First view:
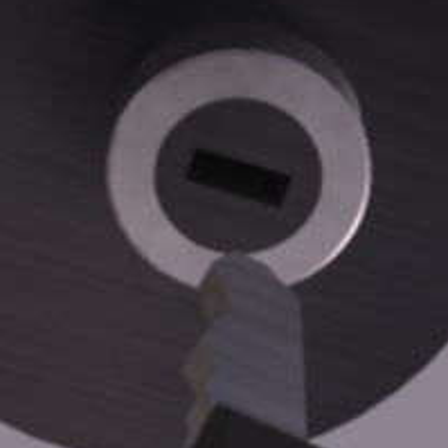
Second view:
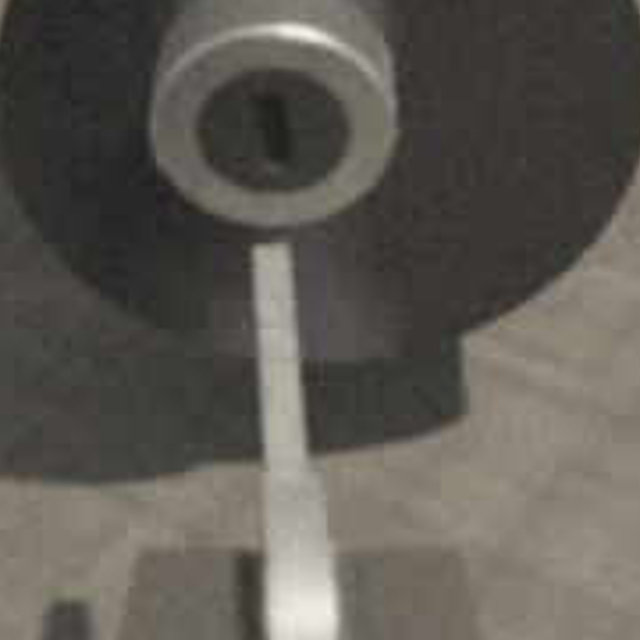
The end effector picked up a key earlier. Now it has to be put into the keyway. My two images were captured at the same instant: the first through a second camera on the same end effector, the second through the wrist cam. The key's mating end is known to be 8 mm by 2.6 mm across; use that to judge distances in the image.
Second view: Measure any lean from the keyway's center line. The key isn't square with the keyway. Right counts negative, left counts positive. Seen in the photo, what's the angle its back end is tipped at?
-3°

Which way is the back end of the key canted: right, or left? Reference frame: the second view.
It's canted right.

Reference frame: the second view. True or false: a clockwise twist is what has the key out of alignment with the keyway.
True

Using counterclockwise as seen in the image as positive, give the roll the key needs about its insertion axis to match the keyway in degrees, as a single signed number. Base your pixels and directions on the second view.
8
